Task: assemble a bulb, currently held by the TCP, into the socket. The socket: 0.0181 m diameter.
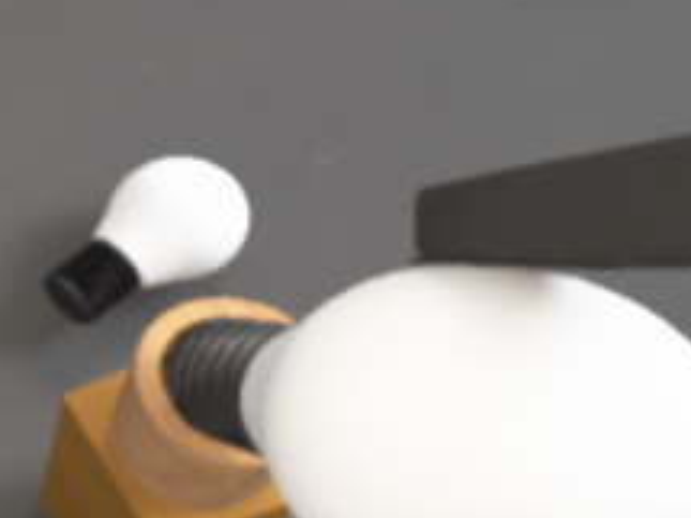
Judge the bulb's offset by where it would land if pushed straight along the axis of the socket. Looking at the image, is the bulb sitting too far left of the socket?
Yes

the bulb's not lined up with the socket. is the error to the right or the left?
to the left

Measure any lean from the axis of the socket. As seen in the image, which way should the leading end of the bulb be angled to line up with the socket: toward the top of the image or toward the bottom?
bottom

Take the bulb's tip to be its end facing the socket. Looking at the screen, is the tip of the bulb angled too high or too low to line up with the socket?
Too high

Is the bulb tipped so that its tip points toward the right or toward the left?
Its tip points toward the left.

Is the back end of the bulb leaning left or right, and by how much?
Right, 13°

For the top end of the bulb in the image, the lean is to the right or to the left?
right

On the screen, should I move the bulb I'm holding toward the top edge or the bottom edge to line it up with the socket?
top

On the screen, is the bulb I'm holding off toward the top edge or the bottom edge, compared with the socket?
bottom

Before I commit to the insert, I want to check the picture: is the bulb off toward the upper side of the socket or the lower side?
It's off toward the lower side in the picture.
